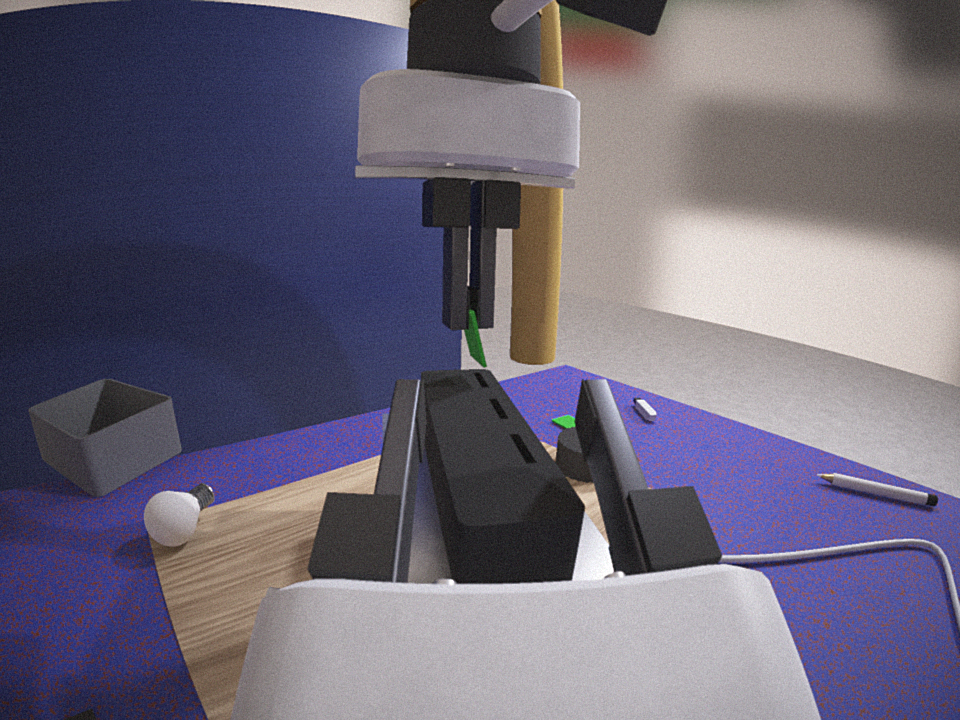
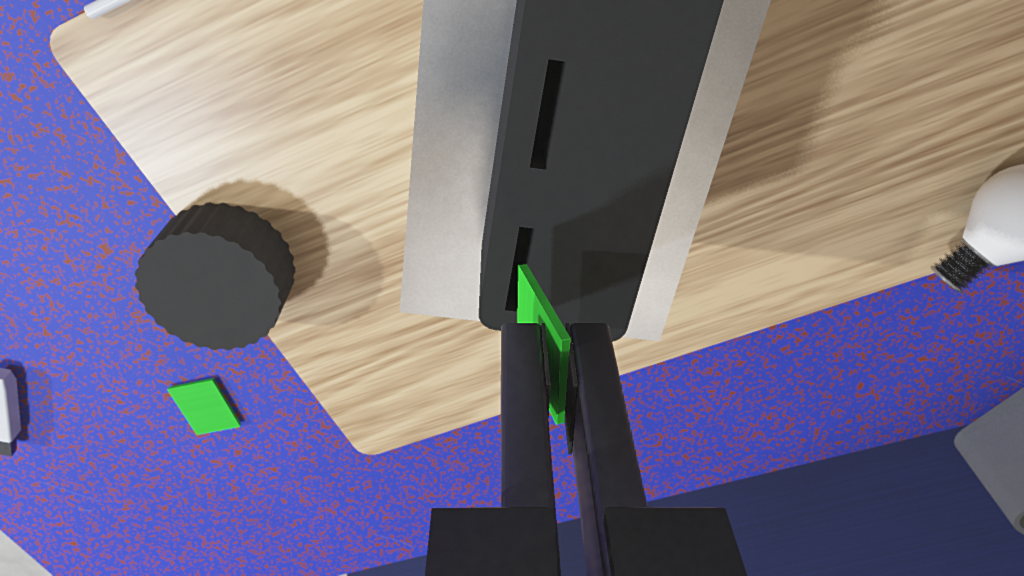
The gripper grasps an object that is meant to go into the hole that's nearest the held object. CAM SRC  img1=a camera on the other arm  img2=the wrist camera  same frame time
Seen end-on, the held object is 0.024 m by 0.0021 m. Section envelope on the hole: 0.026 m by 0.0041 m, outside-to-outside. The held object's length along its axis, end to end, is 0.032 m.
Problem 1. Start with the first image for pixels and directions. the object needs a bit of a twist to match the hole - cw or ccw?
cw
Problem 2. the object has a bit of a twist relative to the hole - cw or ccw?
ccw
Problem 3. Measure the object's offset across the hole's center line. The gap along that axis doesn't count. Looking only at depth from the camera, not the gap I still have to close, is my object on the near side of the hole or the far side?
It's on the far side.
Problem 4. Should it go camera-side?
Yes.
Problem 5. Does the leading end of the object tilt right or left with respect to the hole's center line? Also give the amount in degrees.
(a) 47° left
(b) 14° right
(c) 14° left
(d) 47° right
b
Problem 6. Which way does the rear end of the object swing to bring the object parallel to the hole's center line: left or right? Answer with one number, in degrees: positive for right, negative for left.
+14
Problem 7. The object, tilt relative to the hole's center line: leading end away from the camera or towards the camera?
Away
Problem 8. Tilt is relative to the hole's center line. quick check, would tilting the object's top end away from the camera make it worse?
no
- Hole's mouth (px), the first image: (480, 379)
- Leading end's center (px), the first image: (478, 361)
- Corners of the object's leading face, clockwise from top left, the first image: (470, 355), (473, 354), (487, 367), (483, 368)
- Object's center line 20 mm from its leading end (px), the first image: (470, 328)
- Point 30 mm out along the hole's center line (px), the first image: (482, 327)
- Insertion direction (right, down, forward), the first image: [-0.02, 0.96, 0.28]
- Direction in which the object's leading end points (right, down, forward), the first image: [0.22, 0.91, 0.36]
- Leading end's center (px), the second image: (521, 304)
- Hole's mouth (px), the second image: (519, 270)
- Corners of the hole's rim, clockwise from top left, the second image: (519, 226), (535, 228), (519, 312), (504, 310)
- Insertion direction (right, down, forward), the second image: [-0.01, -0.55, 0.84]
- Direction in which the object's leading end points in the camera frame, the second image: [-0.27, -0.52, 0.81]
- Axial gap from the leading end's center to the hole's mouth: 10 mm
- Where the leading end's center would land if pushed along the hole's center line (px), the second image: (520, 284)
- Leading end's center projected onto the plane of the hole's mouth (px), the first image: (477, 377)
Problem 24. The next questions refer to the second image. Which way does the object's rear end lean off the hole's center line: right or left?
Right
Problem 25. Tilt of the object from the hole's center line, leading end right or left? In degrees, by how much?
Left, 15°
